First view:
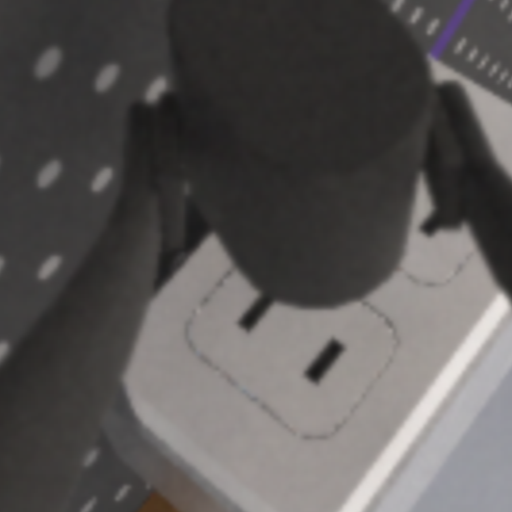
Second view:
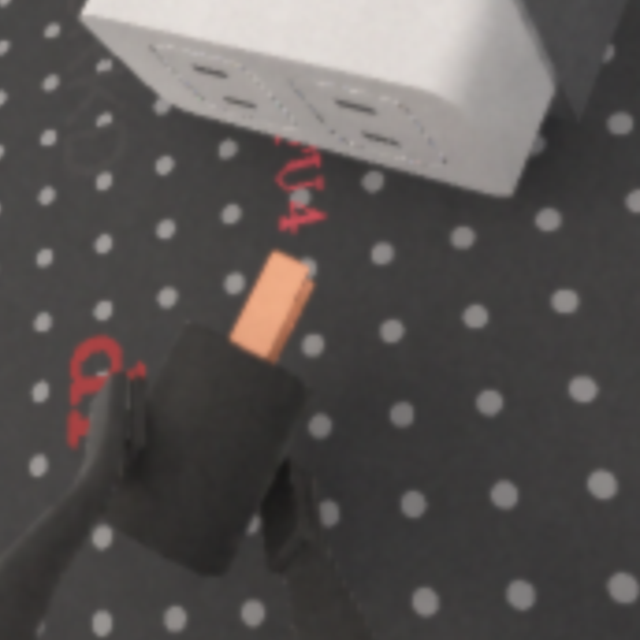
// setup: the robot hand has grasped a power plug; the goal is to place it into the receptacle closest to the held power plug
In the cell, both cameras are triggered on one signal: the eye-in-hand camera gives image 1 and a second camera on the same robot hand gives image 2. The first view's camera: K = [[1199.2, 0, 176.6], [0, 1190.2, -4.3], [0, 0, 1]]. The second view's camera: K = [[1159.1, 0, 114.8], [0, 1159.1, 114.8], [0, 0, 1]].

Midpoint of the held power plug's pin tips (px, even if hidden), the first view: (293, 254)
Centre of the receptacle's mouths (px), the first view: (290, 335)
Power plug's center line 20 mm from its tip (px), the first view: (294, 181)
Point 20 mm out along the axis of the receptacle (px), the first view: (286, 283)
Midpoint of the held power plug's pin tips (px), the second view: (295, 267)
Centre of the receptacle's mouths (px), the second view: (368, 123)
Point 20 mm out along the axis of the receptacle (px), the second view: (321, 230)
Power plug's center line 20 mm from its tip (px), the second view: (239, 377)
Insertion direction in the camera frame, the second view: [0.43, -0.88, 0.21]
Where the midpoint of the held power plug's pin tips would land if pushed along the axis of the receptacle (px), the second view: (359, 121)
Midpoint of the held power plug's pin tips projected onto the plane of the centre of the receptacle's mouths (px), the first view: (298, 328)
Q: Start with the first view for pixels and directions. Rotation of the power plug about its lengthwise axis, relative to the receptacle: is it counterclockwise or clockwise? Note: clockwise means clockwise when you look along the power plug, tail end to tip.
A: Clockwise
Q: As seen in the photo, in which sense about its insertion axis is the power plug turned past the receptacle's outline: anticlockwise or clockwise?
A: clockwise
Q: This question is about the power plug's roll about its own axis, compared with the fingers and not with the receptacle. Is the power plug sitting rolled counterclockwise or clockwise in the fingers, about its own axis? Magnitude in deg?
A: 26.4° counterclockwise
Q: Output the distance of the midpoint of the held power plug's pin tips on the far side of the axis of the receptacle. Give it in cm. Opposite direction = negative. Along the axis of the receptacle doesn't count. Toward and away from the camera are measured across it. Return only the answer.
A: 0.10
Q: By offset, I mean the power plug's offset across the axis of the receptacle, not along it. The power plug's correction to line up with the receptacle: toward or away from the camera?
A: Toward
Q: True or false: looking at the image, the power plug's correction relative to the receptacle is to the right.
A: False
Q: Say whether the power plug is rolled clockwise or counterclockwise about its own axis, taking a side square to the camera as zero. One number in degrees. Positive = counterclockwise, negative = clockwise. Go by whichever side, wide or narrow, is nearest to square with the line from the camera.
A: 32.7
